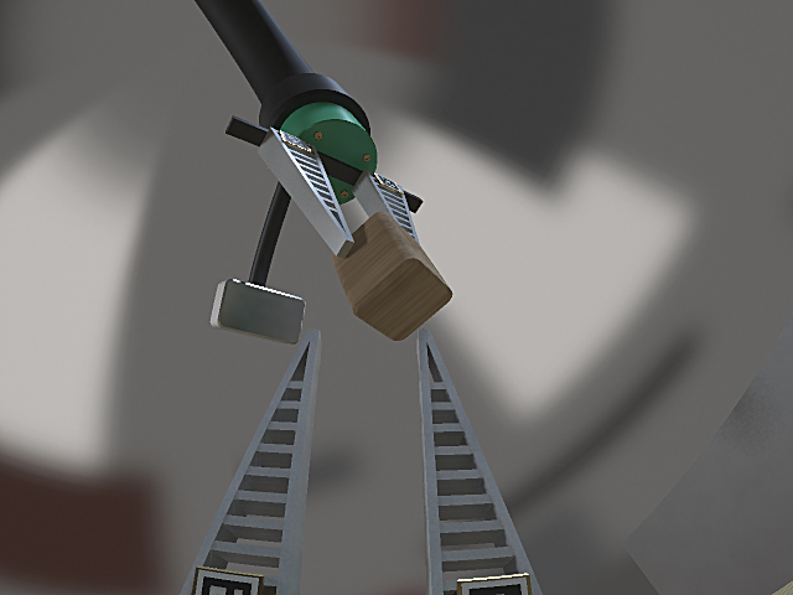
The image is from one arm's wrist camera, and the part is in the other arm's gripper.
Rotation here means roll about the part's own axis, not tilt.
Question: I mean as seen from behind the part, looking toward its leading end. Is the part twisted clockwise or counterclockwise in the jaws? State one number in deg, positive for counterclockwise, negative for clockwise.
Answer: 18
